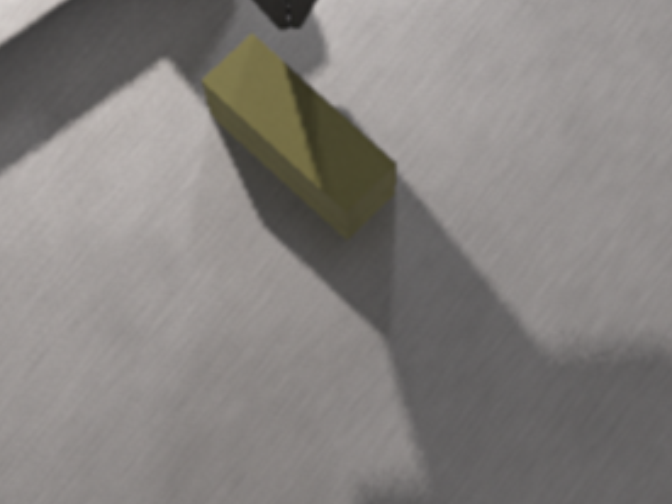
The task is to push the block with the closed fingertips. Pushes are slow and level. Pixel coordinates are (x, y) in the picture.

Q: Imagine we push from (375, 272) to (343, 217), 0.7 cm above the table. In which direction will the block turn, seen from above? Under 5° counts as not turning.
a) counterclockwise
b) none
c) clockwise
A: b
